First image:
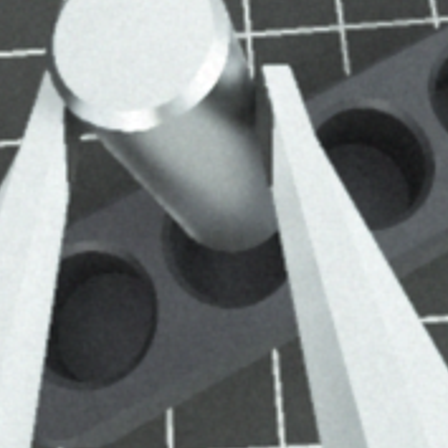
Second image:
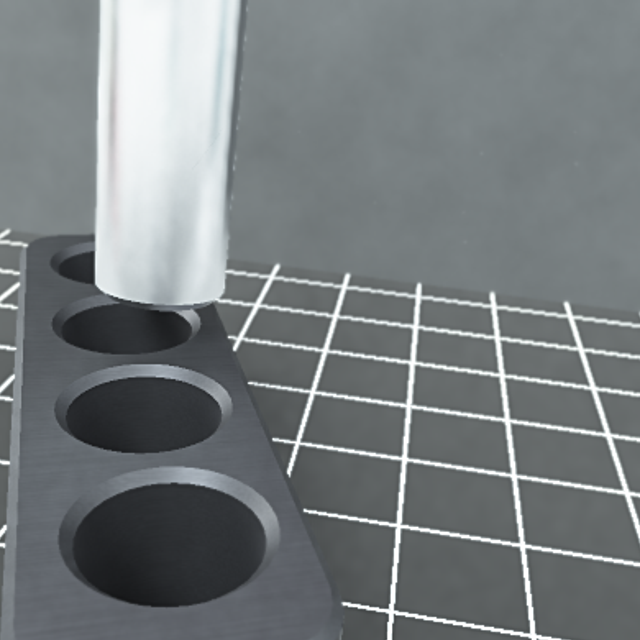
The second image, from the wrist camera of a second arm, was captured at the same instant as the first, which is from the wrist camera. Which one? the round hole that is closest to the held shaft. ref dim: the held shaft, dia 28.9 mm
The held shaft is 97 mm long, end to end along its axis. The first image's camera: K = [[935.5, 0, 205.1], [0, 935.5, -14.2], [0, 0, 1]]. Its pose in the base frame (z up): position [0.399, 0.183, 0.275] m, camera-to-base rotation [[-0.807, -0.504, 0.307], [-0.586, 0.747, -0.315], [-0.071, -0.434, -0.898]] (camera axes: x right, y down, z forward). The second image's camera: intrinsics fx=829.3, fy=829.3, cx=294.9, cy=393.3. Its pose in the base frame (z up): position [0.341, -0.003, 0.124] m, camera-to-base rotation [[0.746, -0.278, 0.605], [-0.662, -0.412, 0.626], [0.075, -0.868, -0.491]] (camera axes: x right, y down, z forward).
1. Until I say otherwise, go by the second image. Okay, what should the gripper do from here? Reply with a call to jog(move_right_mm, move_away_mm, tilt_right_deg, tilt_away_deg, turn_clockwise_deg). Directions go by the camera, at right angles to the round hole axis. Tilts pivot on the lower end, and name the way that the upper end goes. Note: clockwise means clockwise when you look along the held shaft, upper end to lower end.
jog(-7.5, 4.4, -3, -6, 0)
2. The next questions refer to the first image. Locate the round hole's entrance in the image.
(230, 236)
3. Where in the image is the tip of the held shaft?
(233, 192)
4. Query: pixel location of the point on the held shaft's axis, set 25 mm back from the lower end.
(215, 164)
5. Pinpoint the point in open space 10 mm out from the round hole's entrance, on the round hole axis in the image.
(228, 227)
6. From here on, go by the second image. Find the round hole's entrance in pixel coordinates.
(127, 321)
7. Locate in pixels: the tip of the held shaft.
(160, 293)
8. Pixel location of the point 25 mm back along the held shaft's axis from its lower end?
(165, 182)
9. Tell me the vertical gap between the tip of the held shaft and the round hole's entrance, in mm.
9
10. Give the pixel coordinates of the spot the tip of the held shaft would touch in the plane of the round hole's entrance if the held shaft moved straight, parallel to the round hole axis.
(160, 329)
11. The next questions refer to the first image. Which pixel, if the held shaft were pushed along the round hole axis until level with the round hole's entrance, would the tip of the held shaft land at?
(235, 200)
